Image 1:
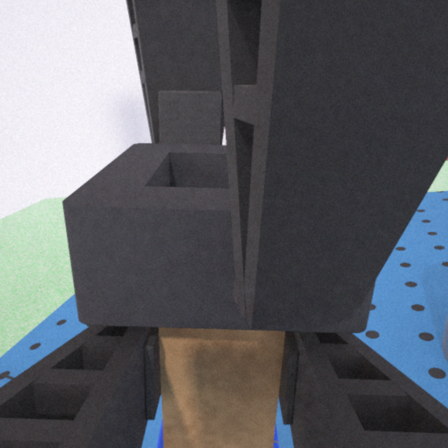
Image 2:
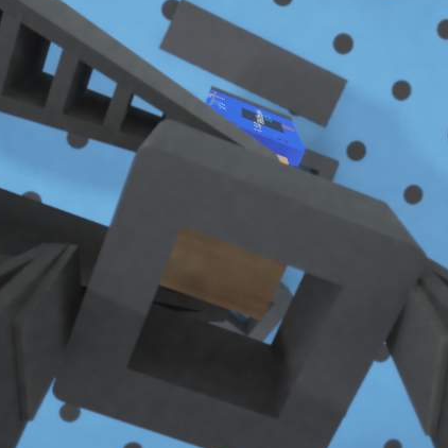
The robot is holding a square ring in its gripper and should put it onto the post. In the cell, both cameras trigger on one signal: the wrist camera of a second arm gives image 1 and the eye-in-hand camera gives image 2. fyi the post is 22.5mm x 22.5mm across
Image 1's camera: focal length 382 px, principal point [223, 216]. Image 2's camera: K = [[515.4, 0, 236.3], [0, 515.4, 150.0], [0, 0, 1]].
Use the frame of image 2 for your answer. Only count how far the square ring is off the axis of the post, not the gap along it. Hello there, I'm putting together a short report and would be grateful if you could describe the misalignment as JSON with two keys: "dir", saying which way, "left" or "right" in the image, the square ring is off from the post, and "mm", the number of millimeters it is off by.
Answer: {"dir": "right", "mm": 0.9}
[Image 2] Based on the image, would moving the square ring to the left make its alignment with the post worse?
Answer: No
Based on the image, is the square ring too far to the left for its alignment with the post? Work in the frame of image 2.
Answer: No
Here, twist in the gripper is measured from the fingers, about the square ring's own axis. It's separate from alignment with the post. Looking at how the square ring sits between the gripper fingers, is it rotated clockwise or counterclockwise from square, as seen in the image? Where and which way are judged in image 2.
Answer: Clockwise
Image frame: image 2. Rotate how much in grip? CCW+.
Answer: +19.6°
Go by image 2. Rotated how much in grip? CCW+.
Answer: -19.6°
